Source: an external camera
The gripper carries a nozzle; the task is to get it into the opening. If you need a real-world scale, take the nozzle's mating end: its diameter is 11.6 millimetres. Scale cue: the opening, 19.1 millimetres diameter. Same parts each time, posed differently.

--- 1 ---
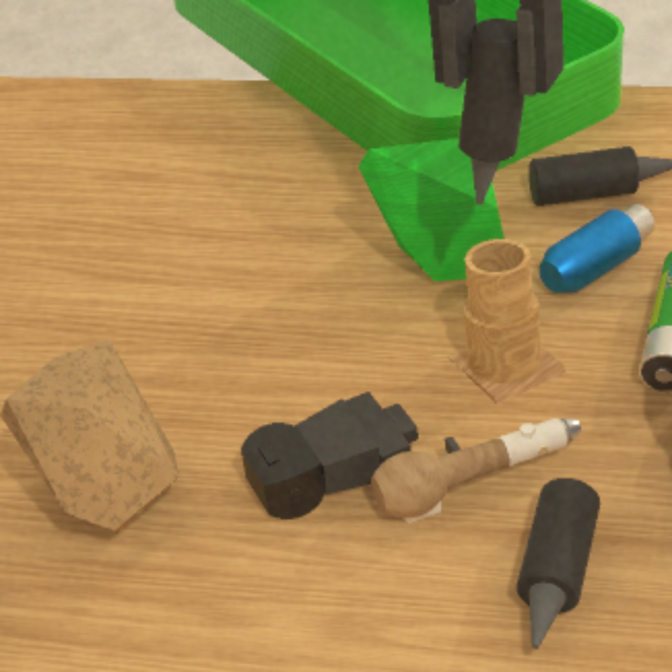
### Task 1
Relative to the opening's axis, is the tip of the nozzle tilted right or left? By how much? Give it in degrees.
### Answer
11.0° left
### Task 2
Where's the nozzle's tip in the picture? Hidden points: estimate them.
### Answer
x=479, y=203

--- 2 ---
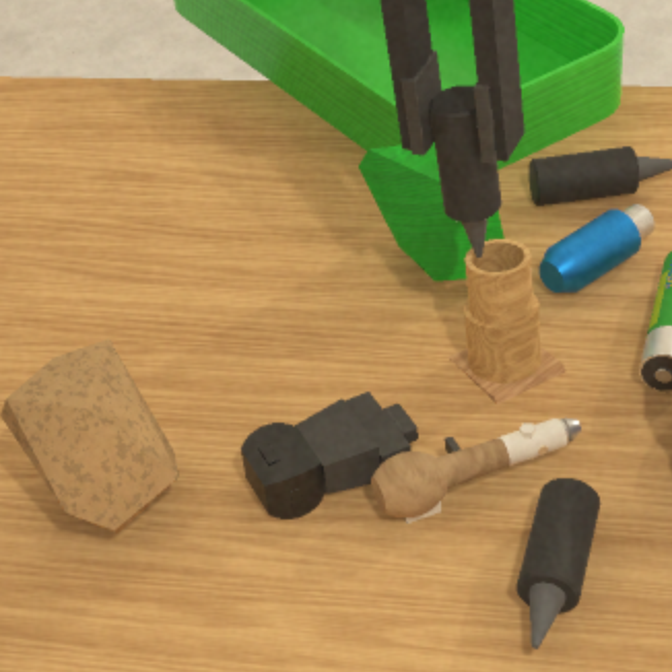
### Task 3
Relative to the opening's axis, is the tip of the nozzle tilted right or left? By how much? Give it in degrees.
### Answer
2.3° right
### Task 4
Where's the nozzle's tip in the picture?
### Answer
x=479, y=256

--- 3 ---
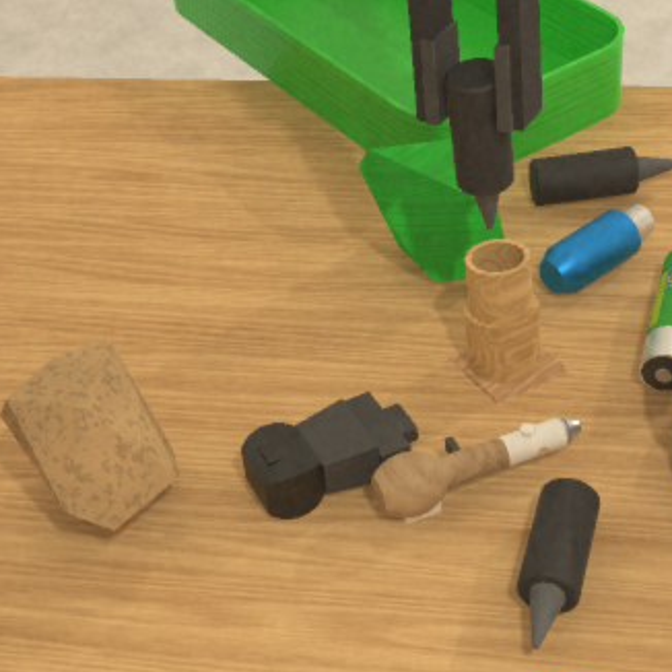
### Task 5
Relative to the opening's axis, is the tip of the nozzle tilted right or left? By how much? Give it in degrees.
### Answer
1.1° right
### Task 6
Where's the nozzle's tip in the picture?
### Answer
x=490, y=228

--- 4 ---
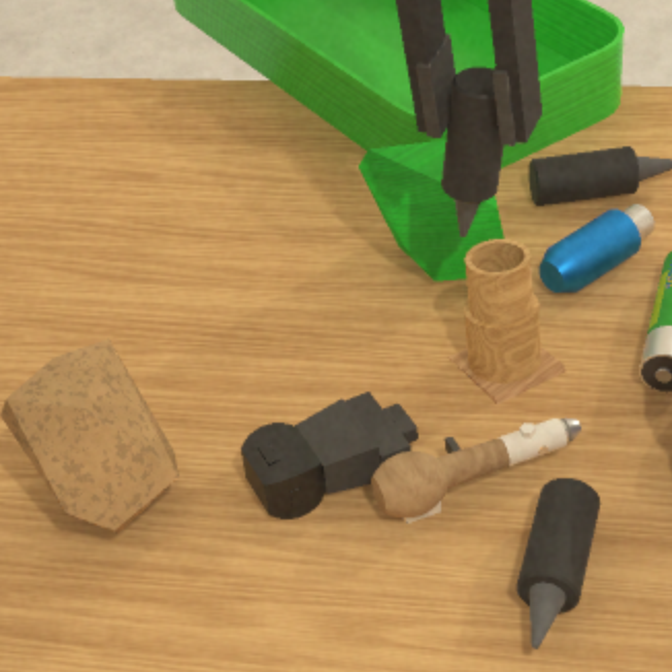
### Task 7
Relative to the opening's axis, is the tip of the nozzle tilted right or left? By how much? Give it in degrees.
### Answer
9.8° left
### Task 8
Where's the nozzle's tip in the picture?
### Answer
x=463, y=235

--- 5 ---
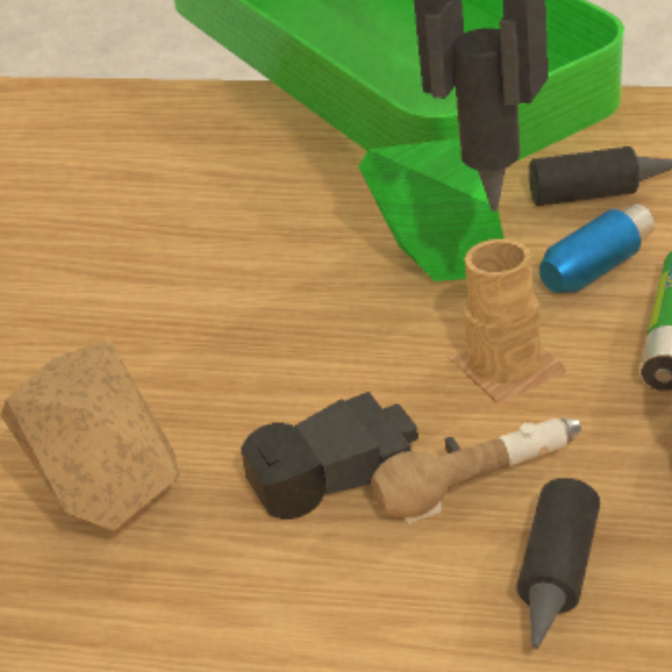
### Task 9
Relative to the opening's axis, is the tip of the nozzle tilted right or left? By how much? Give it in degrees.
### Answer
0.0°
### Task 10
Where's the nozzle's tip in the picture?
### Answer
x=494, y=209

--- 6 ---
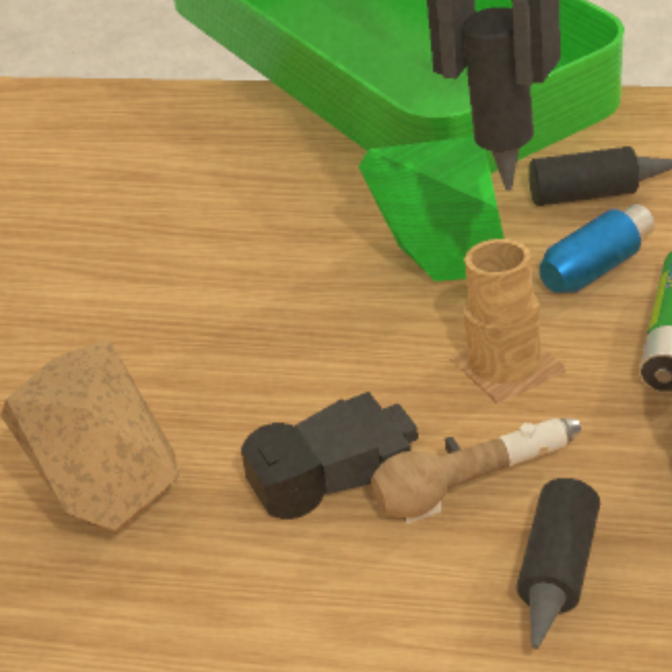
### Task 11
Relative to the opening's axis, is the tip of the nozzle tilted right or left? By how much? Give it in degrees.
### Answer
1.4° right
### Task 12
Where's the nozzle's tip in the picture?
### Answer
x=508, y=188

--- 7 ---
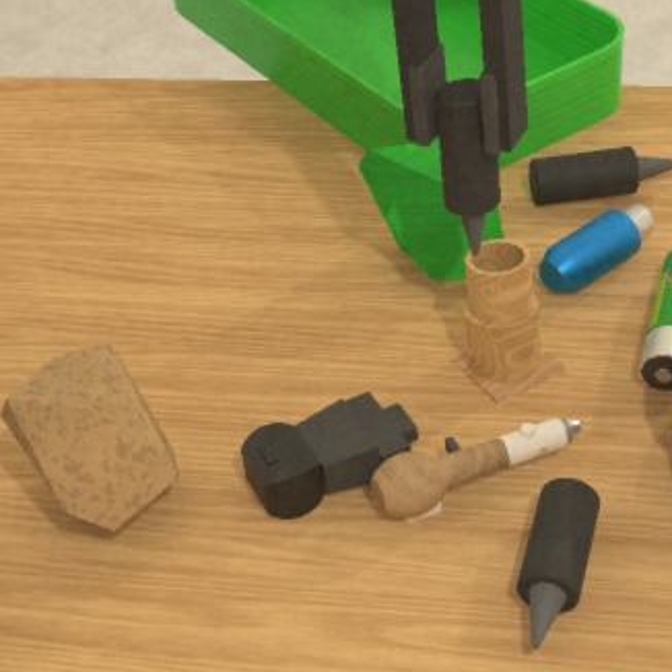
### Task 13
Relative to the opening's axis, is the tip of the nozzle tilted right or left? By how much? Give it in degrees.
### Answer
0.8° left
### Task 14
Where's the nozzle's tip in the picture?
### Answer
x=475, y=253

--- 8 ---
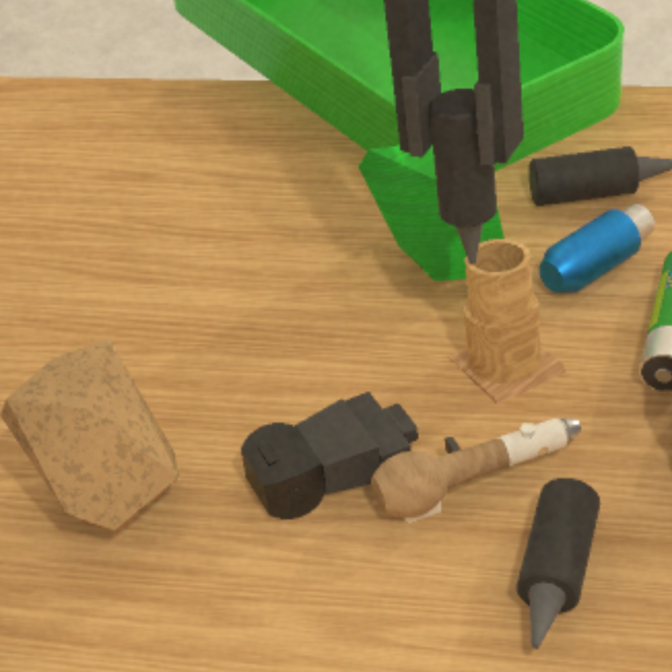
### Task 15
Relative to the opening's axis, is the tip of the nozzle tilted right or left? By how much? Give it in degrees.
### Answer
0.1° right
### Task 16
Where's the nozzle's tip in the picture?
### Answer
x=472, y=262
